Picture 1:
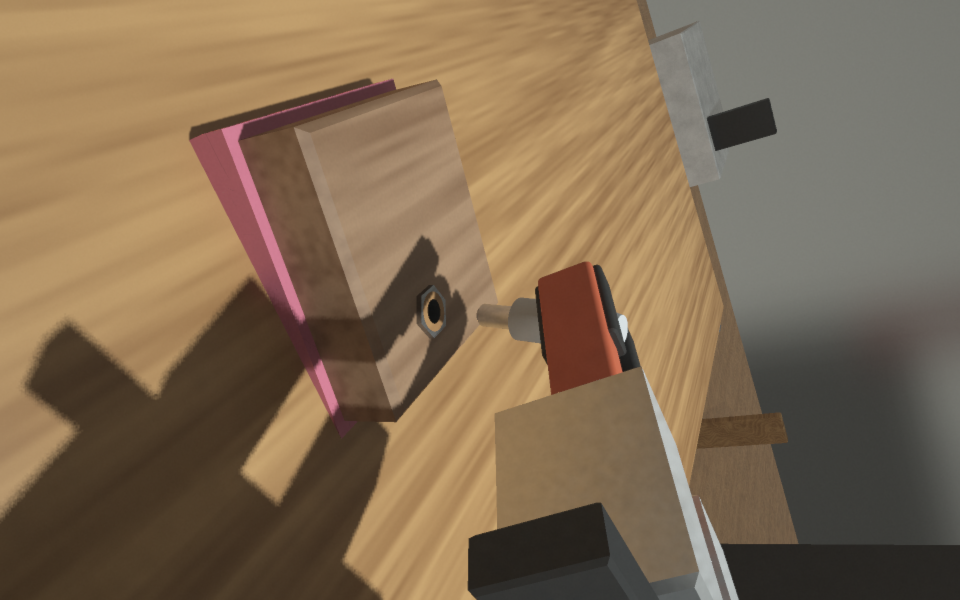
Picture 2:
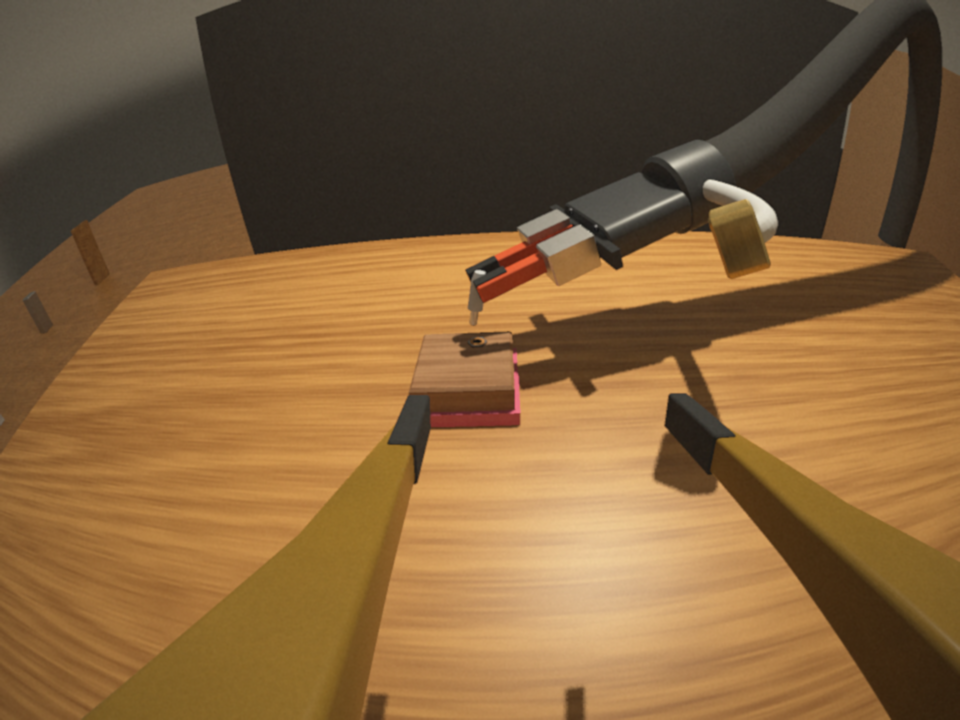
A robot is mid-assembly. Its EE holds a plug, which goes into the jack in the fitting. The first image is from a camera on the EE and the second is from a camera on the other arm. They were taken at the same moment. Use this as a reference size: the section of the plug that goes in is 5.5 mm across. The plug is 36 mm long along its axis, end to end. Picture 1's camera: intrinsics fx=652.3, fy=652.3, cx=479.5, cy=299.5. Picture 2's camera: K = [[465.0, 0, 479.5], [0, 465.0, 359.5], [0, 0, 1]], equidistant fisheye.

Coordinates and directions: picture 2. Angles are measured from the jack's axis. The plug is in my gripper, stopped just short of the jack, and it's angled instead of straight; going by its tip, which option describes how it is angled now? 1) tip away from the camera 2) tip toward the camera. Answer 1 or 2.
2
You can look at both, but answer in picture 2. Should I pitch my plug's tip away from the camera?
Yes.
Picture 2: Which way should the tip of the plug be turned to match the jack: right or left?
Right
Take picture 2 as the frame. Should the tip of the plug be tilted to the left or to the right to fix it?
The tip should be tilted to the right.
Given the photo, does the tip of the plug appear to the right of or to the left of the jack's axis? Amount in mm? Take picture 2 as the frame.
Left, 2.0 mm
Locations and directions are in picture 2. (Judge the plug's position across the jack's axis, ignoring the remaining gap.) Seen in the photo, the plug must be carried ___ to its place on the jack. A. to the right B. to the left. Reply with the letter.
A
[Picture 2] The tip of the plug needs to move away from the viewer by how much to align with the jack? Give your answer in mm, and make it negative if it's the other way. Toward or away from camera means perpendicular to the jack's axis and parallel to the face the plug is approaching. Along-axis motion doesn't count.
-2.8
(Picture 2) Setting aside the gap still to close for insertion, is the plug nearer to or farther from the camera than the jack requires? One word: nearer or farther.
farther
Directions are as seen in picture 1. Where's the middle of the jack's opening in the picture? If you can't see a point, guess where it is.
(433, 311)
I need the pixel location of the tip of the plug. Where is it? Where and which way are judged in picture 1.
(481, 314)
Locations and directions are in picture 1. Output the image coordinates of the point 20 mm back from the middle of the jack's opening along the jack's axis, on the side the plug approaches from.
(507, 306)
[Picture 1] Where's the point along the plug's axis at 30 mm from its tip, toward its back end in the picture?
(594, 327)
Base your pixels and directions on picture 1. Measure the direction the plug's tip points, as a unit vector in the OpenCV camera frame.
[-0.81, -0.08, 0.58]
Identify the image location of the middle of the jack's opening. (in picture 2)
(477, 341)
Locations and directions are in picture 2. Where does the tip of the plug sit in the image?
(472, 324)
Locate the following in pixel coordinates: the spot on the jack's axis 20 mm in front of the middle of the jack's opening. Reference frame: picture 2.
(475, 314)
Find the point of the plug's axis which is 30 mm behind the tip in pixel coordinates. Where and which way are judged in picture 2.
(478, 281)
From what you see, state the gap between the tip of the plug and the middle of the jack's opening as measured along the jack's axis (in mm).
11.3 mm
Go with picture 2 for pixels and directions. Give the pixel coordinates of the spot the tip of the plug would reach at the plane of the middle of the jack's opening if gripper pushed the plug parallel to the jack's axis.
(474, 339)
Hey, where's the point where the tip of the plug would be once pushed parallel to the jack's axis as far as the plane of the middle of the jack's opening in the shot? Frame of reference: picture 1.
(440, 317)
